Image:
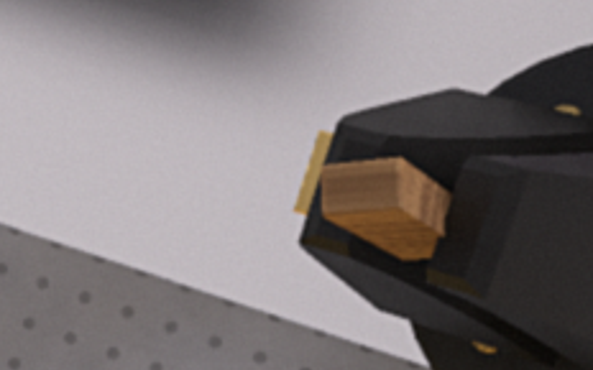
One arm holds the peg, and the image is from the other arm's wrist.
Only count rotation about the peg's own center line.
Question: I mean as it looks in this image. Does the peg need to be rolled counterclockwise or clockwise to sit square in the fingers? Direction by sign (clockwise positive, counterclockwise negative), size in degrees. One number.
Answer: 22

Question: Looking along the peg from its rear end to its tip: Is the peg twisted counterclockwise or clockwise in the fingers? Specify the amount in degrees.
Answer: 22 deg clockwise

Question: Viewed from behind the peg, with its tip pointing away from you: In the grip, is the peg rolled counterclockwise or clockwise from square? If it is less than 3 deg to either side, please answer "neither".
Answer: clockwise

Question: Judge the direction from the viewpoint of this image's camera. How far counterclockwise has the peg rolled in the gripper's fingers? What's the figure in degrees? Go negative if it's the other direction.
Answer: 22
